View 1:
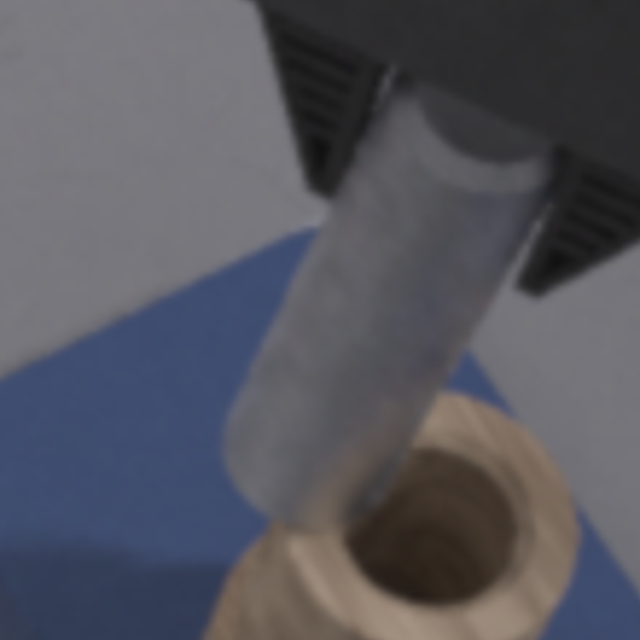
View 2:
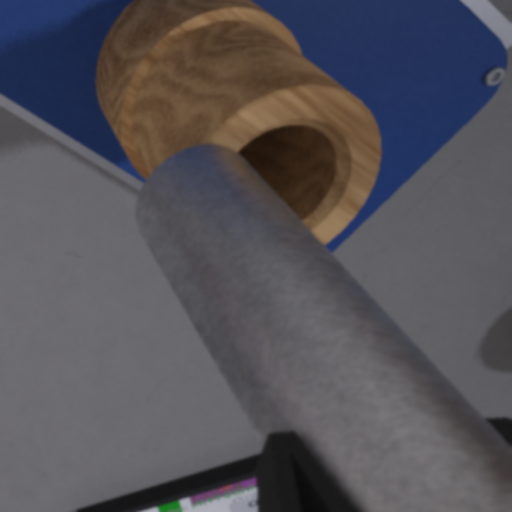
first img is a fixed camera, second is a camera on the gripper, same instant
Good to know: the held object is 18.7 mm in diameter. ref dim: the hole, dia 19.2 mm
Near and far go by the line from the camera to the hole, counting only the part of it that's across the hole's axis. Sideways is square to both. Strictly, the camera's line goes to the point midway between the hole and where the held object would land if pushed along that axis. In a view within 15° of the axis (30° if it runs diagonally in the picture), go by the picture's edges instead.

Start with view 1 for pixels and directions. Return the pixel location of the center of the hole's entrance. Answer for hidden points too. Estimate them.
(431, 520)

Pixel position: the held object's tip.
(304, 456)

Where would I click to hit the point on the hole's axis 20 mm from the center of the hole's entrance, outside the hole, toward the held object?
(469, 439)

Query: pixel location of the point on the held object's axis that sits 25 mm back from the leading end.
(356, 358)

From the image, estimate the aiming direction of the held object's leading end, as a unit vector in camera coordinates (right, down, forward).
[-0.05, 0.36, 0.93]

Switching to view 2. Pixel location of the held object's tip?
(189, 196)

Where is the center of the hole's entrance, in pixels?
(280, 188)

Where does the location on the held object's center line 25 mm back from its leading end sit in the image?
(253, 283)

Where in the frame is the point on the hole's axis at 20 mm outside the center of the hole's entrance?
(336, 253)

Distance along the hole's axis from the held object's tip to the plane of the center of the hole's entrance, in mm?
0.9 mm

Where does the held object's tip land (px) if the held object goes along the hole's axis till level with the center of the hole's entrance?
(187, 193)

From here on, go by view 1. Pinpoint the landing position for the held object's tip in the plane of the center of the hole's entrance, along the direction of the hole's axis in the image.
(303, 460)

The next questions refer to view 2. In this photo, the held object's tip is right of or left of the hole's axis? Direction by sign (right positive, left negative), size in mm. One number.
-11.3

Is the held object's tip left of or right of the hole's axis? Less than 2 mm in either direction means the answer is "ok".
Left

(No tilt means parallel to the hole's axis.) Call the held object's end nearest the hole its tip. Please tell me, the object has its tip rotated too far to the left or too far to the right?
Too far to the left.

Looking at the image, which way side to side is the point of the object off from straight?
Left

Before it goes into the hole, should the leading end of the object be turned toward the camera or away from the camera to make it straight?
away

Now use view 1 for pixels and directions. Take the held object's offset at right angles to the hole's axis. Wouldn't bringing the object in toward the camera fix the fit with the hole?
Yes

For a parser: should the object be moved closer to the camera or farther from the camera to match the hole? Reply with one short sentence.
It should be moved closer to the camera.

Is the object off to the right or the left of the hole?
It's off to the left.

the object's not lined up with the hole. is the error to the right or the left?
to the left
